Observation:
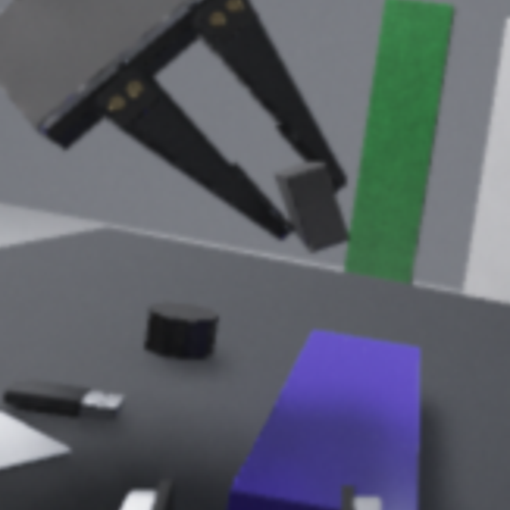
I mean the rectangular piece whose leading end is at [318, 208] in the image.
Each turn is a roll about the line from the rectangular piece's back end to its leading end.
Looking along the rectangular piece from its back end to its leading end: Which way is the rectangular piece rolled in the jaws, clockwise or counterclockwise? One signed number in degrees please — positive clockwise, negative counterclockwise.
-22.3
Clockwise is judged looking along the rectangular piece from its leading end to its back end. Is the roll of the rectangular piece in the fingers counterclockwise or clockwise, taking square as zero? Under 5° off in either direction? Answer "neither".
clockwise
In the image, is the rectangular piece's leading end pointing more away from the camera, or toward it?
toward
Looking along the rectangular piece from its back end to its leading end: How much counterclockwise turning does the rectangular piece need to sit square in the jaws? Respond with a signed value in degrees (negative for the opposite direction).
-22.3
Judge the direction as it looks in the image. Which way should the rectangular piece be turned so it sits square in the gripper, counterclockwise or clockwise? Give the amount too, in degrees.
counterclockwise, 22.3°
